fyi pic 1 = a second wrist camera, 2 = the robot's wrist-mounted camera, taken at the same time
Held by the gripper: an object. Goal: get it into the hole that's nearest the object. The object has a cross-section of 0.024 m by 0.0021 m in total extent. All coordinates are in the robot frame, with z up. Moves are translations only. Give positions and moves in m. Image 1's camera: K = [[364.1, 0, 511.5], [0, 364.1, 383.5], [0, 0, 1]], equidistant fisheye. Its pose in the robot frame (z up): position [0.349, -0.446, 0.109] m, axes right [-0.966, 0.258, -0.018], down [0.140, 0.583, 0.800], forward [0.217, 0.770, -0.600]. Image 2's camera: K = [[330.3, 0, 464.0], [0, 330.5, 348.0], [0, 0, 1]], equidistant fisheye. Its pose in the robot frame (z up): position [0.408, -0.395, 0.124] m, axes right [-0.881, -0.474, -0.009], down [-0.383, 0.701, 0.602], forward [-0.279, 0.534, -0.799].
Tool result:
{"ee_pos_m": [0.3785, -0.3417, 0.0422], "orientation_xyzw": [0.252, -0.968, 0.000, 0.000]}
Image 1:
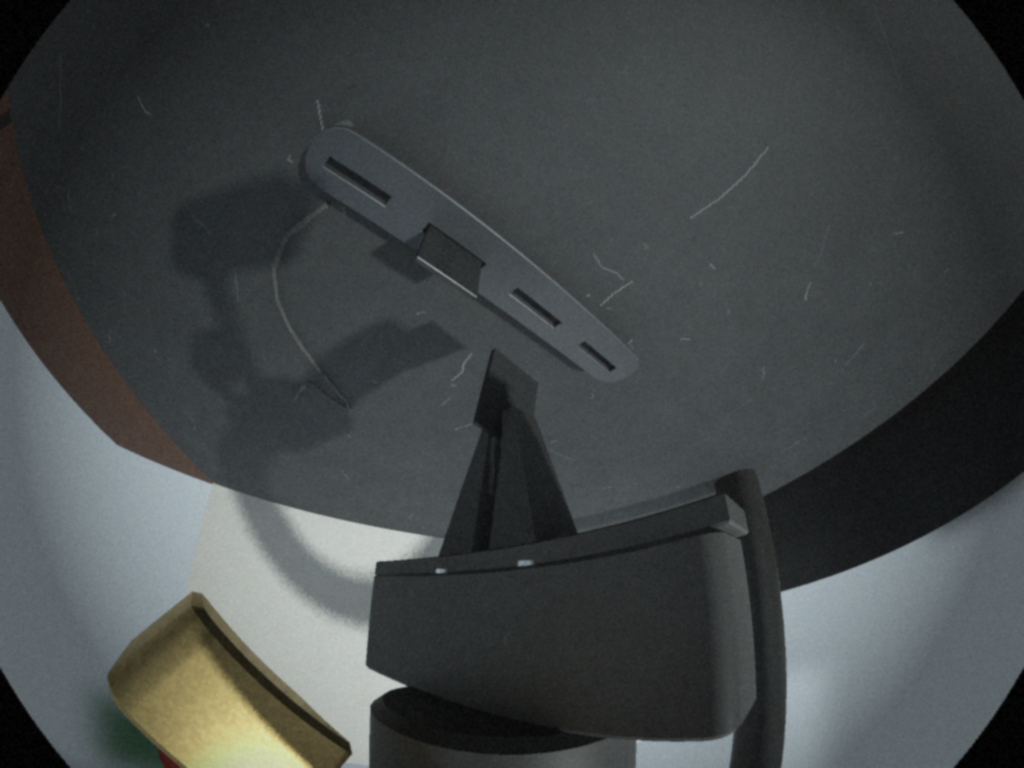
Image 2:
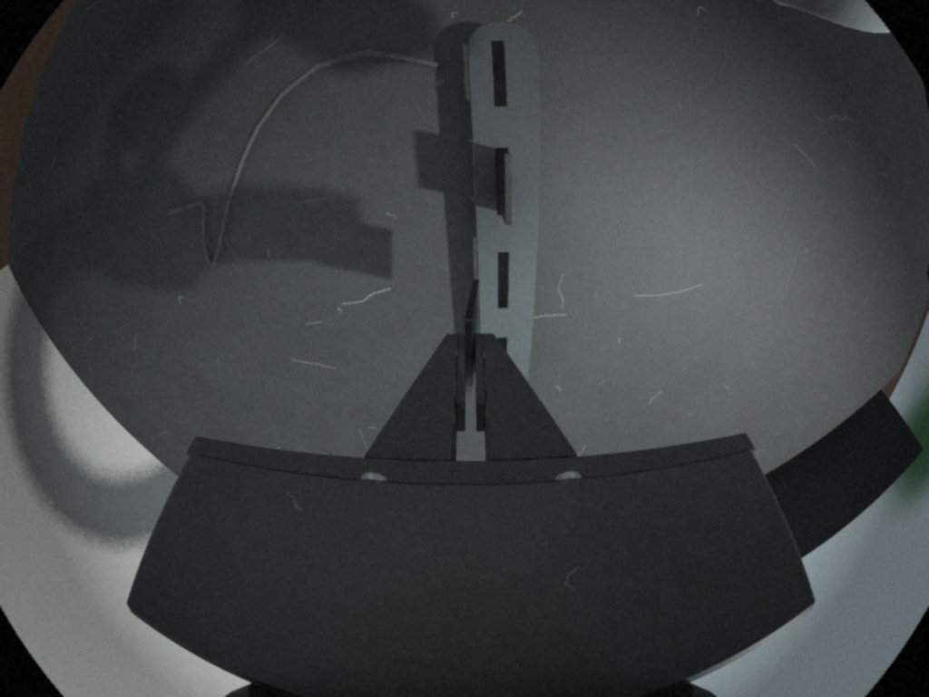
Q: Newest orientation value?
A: [0.252, -0.968, 0.000, 0.000]
